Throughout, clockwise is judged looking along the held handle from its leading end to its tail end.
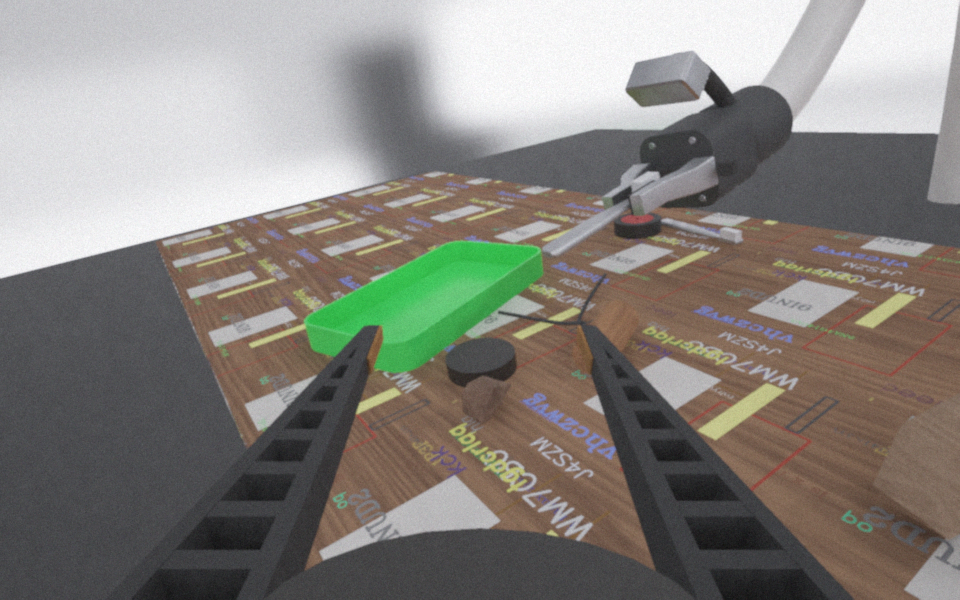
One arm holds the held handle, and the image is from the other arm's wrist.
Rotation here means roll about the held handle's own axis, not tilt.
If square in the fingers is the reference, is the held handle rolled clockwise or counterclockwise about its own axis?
clockwise
